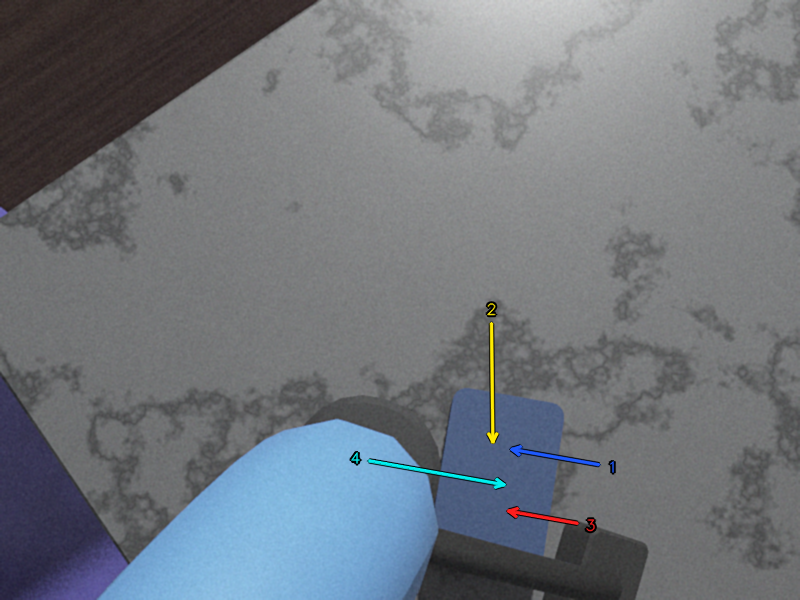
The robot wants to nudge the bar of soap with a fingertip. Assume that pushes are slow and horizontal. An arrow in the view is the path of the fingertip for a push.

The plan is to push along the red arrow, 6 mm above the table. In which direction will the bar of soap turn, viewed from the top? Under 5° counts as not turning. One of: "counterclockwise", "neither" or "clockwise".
clockwise
